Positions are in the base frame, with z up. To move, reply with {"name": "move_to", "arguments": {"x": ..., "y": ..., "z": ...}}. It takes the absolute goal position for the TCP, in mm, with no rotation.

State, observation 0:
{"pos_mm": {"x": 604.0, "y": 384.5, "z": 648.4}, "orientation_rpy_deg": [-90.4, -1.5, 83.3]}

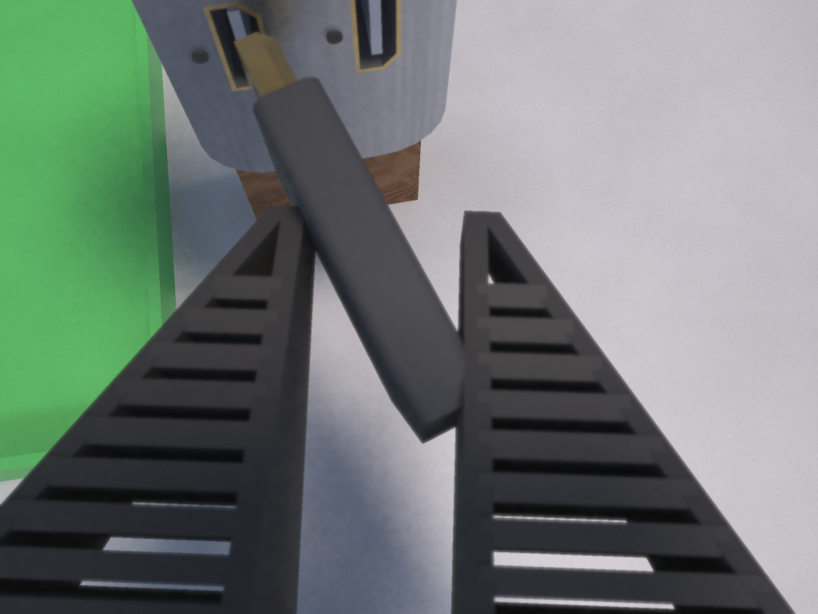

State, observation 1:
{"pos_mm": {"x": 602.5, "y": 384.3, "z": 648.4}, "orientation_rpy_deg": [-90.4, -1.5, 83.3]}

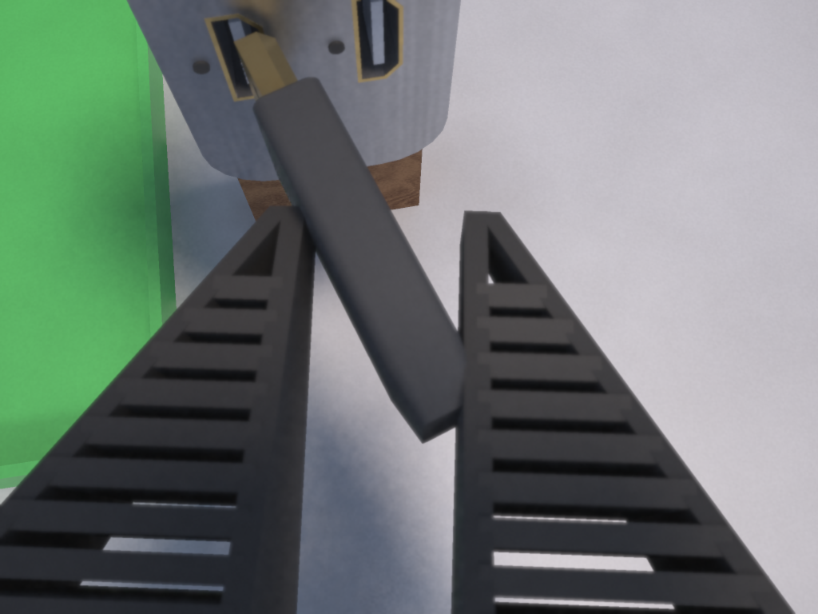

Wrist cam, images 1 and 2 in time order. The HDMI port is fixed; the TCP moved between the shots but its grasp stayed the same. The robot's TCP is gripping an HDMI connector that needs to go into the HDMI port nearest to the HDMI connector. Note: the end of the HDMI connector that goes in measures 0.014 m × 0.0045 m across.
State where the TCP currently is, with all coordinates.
{"x": 602.5, "y": 384.3, "z": 648.4}
